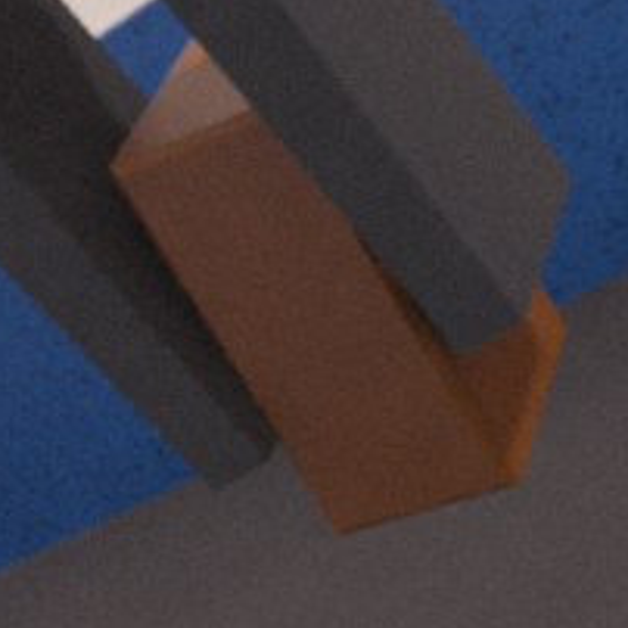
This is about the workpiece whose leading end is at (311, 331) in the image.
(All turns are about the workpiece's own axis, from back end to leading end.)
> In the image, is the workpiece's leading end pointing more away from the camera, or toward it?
Toward
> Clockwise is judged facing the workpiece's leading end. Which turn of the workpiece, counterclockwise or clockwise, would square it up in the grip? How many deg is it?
11° counterclockwise
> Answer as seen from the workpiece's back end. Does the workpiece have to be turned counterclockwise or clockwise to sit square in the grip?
Clockwise
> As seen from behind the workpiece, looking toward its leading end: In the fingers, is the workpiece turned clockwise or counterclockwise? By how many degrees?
11° counterclockwise
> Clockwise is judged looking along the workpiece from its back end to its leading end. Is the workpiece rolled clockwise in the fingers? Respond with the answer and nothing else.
No
